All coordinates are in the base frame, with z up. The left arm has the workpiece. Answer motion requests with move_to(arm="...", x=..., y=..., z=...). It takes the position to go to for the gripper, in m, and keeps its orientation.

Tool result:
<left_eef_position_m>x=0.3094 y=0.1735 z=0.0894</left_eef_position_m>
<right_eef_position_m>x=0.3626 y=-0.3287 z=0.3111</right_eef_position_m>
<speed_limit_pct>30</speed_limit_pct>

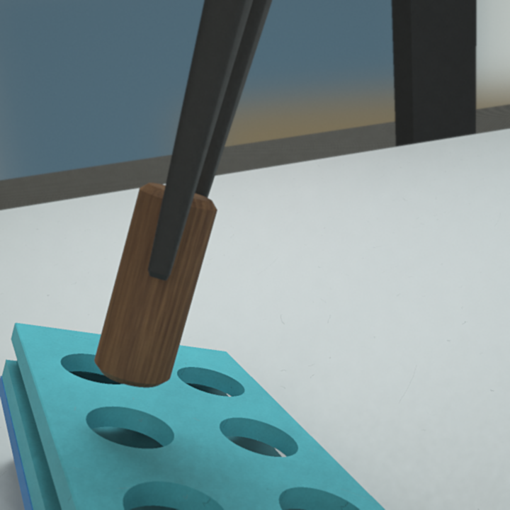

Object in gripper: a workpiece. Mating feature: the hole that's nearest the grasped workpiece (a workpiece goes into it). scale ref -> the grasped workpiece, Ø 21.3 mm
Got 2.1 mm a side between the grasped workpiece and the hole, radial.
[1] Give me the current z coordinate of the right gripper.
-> 0.3111
